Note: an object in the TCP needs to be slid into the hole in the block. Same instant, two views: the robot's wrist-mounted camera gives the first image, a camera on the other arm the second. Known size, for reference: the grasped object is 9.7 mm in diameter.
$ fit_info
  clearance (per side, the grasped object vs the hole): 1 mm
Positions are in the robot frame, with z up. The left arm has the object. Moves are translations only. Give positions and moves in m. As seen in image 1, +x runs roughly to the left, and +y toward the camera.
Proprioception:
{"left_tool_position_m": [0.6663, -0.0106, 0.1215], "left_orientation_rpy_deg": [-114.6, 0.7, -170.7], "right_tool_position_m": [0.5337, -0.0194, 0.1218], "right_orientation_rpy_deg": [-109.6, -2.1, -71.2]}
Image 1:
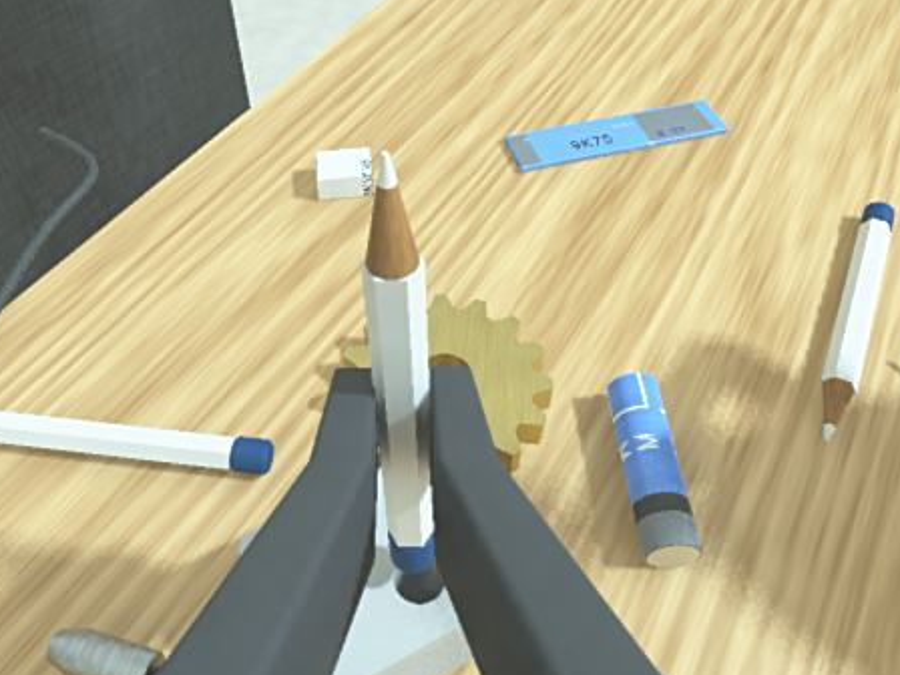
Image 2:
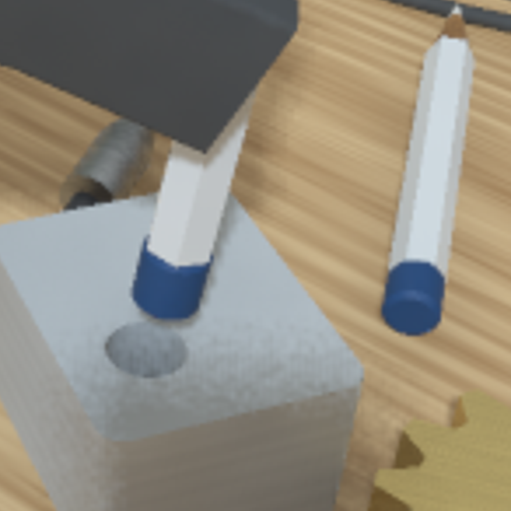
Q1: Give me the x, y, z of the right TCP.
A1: [0.5337, -0.0194, 0.1218]
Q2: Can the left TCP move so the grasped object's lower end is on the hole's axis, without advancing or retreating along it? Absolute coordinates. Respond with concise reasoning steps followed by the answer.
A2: Now at [0.6663, -0.0106, 0.1215]
Move by [-0.0016, 0.0015, 0.0000]
x: 0.6663 - 0.0016 = 0.6647
y: -0.0106 + 0.0015 = -0.0091
z: 0.1215 + 0.0000 = 0.1215
Answer: [0.6647, -0.0091, 0.1215]
